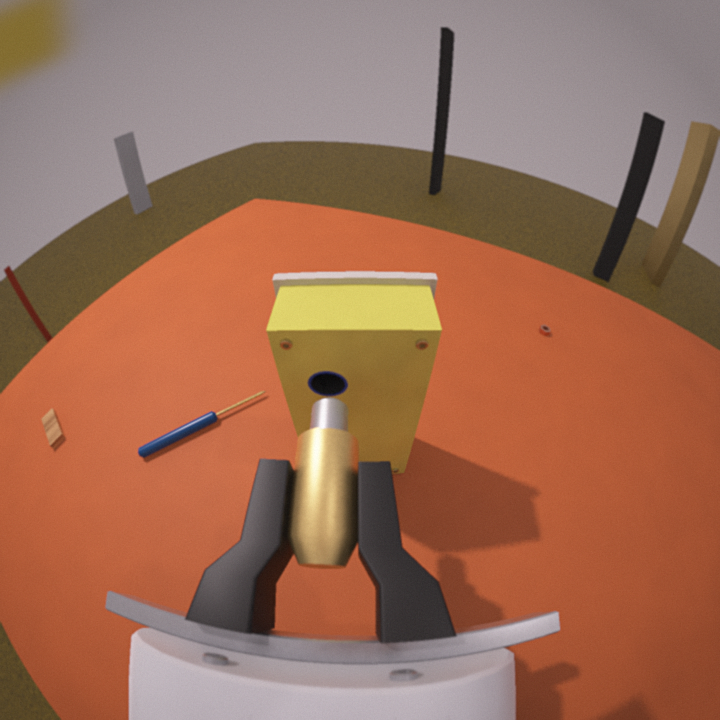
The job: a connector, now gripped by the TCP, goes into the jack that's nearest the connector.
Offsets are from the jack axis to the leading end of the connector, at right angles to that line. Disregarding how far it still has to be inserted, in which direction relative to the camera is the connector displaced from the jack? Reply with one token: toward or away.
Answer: toward
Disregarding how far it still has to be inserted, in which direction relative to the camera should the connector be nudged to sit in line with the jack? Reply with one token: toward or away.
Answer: away
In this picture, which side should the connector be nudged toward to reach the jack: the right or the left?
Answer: It should be nudged toward the left.
